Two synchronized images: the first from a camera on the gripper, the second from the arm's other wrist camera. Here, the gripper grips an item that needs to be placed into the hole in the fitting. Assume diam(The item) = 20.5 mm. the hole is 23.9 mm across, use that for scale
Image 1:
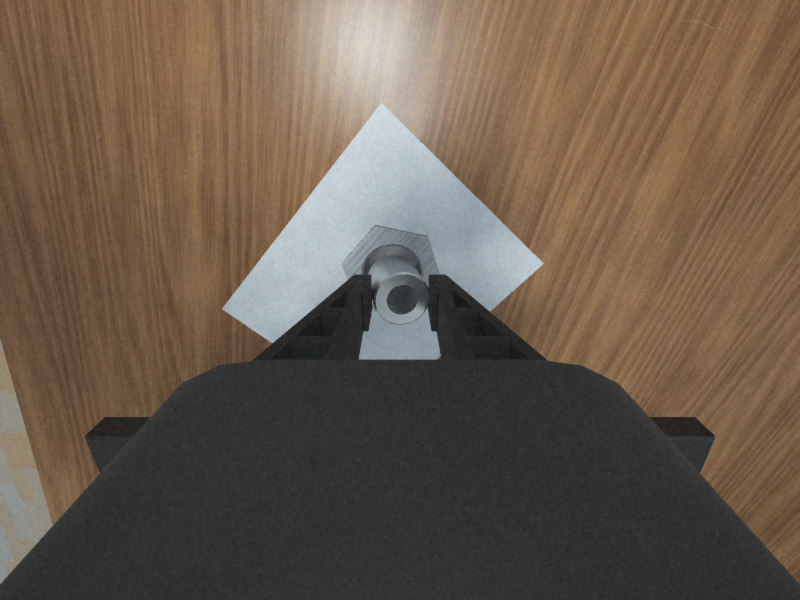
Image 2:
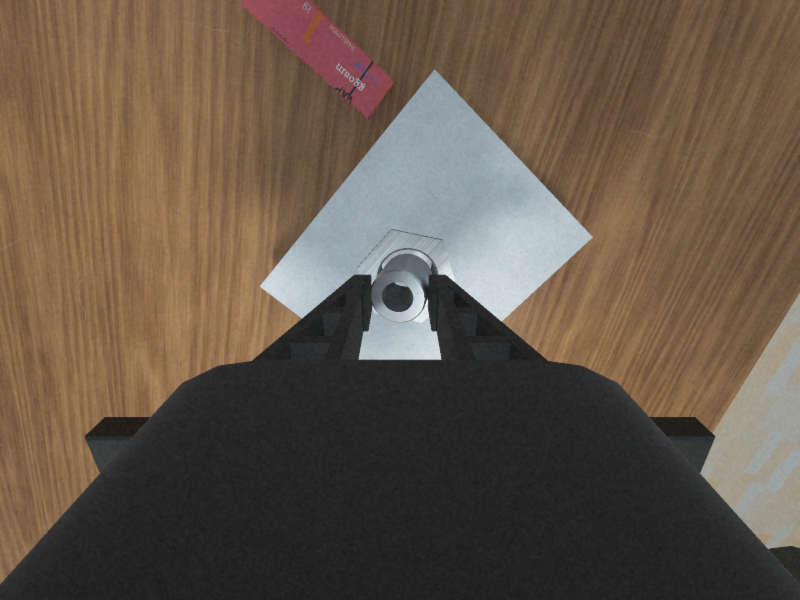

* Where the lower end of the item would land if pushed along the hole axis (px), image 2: (407, 275)
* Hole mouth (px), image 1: (392, 274)
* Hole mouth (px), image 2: (407, 278)
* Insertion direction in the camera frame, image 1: [0.00, -0.43, 0.90]
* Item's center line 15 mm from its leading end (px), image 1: (399, 293)
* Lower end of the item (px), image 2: (407, 278)
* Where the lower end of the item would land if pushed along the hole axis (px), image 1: (392, 276)
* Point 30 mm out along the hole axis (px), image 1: (390, 306)
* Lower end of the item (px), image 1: (392, 279)
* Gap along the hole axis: 3.1 mm
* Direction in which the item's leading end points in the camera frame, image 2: [0.19, -0.38, 0.91]
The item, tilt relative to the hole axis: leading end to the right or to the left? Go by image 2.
Right
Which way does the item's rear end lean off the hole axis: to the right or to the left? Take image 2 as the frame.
Left
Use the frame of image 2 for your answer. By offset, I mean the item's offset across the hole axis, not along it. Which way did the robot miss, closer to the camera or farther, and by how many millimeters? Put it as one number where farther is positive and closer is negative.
-1.1 mm
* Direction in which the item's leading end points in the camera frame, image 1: [-0.19, -0.39, 0.90]
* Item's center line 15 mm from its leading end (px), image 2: (400, 291)
